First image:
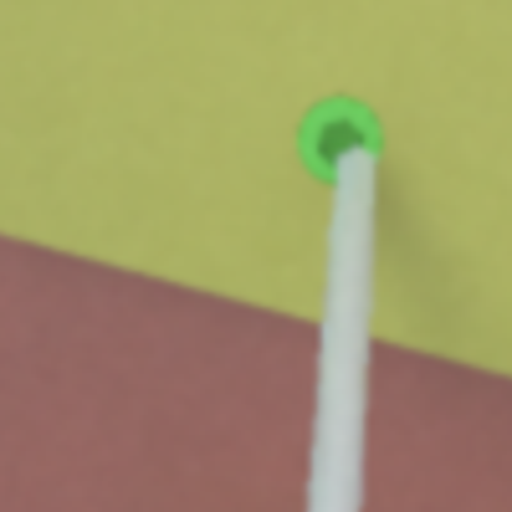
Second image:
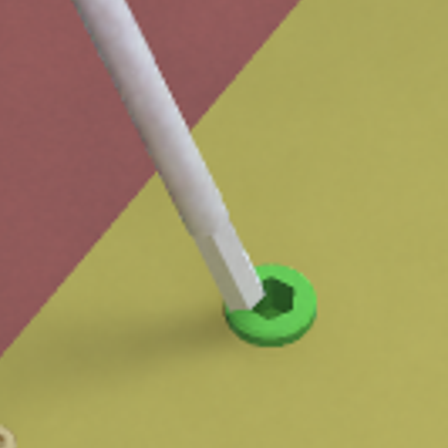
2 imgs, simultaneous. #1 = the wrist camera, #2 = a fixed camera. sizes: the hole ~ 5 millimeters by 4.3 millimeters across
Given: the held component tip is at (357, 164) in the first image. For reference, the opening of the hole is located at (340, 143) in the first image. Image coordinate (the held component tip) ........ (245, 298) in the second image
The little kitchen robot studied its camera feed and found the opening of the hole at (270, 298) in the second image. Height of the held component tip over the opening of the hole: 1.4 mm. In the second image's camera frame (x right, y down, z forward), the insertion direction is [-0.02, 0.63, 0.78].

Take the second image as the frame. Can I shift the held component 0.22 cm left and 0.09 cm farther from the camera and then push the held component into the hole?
Not yet. That move goes the wrong way. Tilt the held component's tail end 19° right and 11° closer to the camera, pivoting on its leading end. Roll it 17° clockwise, as seen from its tail end. Move the held component 0.22 cm right and 0.09 cm farther from the camera. Then guide it straight in.
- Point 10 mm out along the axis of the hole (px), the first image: (345, 159)
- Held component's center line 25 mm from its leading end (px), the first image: (347, 310)
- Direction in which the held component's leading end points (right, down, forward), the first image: [0.08, -0.72, 0.69]
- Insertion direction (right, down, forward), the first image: [0.01, -0.42, 0.91]
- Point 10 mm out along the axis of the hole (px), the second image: (268, 232)
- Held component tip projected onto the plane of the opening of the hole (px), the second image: (246, 307)
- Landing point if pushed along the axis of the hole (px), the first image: (356, 162)
